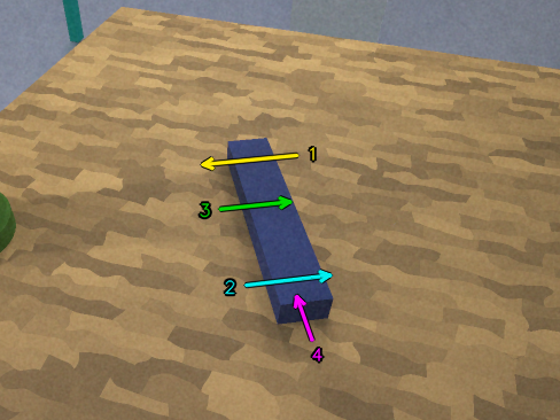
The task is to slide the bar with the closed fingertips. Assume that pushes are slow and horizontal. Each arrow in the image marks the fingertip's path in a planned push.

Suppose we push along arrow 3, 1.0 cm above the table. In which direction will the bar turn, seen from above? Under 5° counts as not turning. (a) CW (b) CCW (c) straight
a
